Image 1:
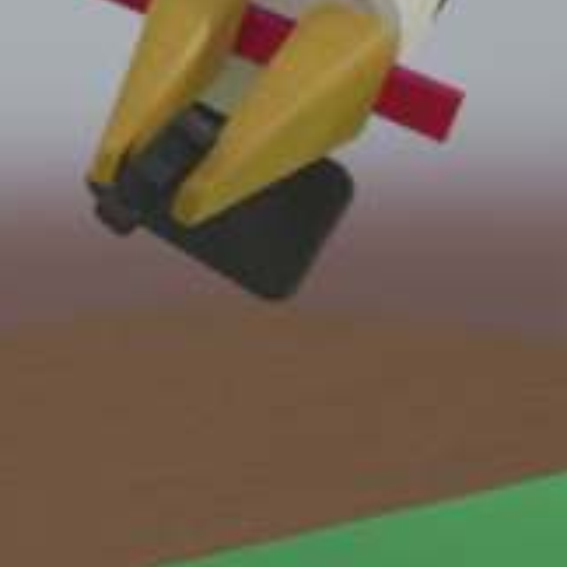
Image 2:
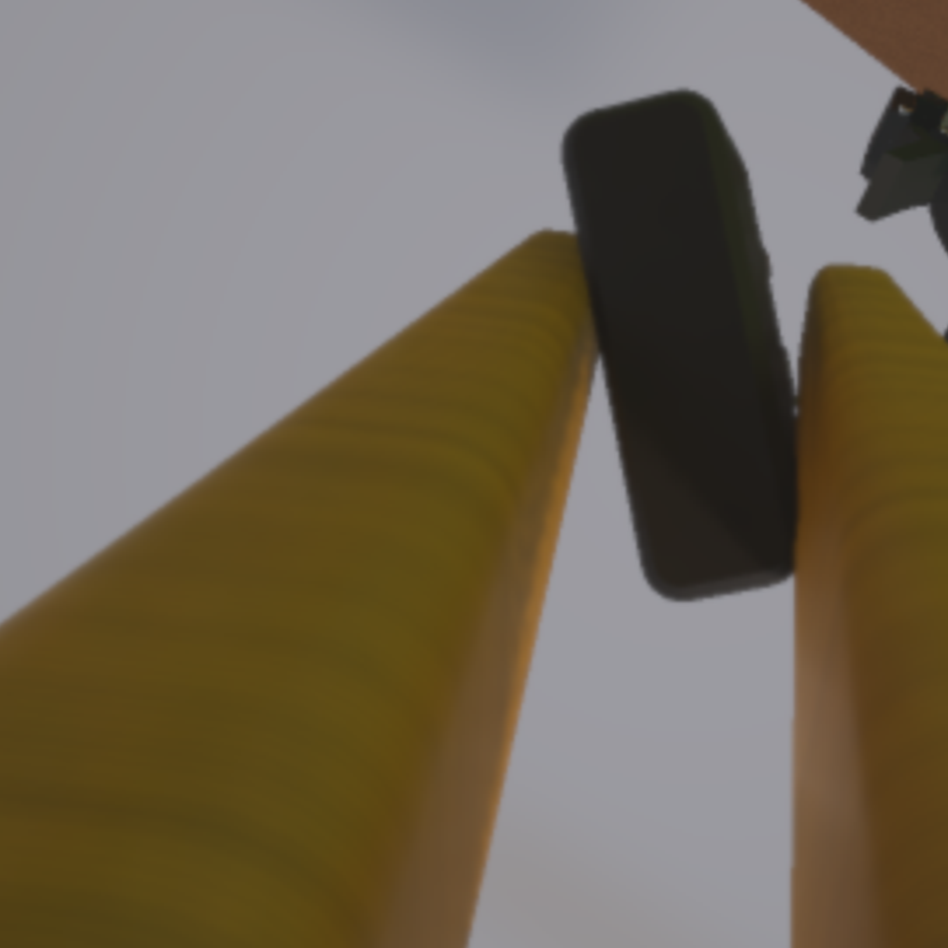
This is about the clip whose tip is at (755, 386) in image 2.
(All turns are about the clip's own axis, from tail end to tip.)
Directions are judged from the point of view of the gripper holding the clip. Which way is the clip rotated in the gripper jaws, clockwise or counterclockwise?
Counterclockwise

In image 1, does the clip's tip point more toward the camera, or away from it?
Toward
